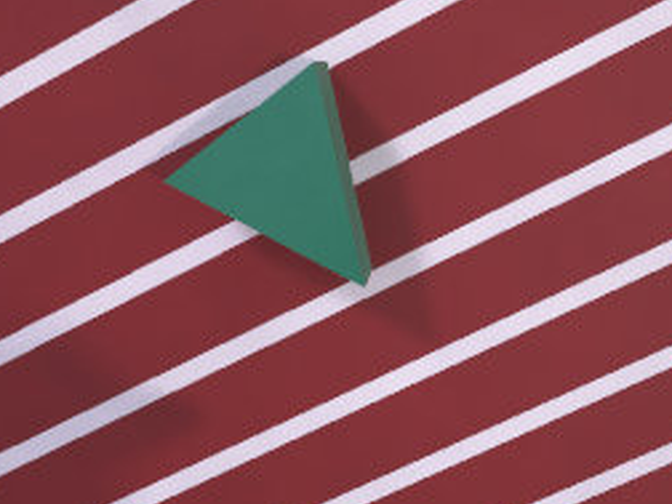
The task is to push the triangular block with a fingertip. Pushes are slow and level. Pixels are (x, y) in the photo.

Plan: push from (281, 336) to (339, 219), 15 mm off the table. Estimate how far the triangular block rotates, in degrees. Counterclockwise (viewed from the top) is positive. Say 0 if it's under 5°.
30
